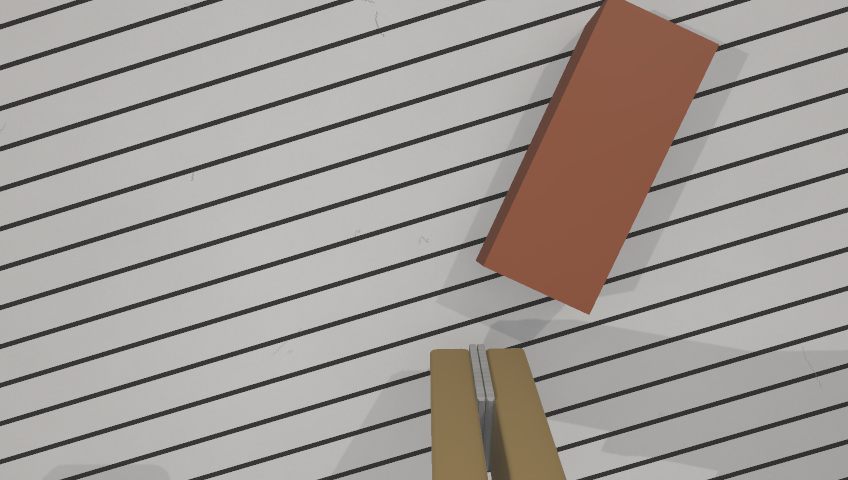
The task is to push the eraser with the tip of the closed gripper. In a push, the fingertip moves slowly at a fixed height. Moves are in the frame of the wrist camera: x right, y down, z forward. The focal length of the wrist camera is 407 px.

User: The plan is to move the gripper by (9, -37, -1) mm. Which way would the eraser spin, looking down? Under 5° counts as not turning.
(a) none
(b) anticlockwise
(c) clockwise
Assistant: c

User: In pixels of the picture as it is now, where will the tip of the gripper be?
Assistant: (517, 207)

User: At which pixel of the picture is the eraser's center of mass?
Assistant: (587, 161)

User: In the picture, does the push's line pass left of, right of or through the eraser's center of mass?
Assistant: Left of it
